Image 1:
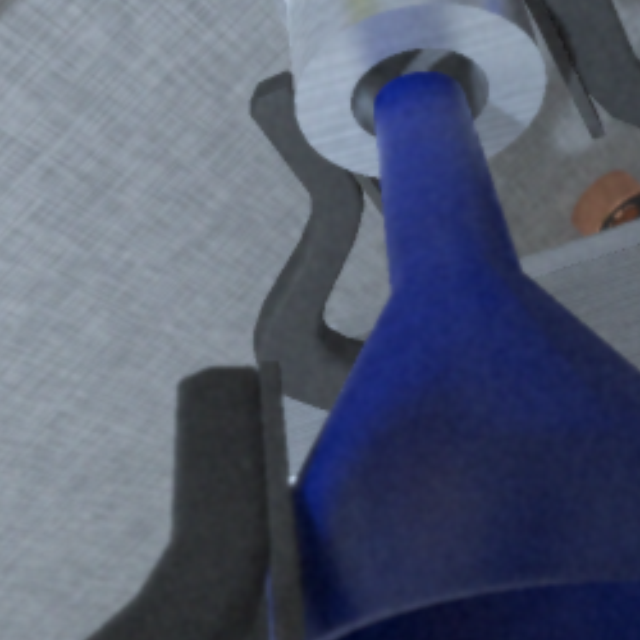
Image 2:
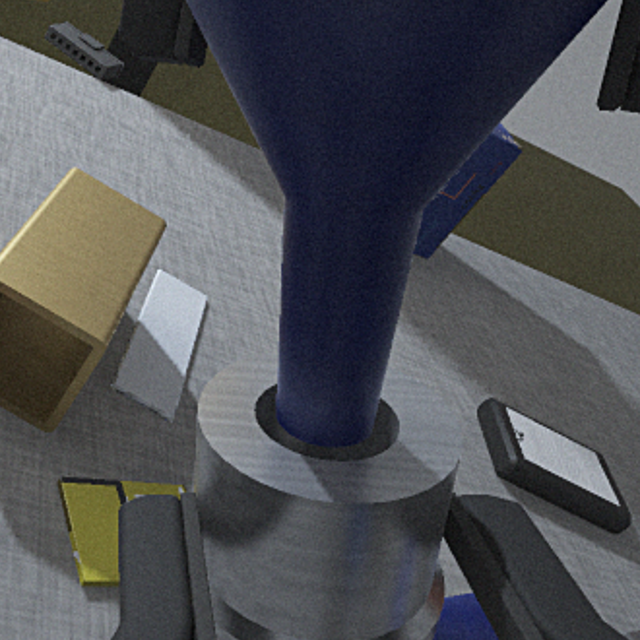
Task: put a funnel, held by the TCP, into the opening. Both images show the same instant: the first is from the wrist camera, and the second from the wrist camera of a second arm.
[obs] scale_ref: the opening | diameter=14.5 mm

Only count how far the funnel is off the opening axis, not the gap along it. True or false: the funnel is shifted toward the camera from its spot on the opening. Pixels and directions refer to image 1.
False
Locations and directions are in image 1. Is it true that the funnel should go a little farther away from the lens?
No
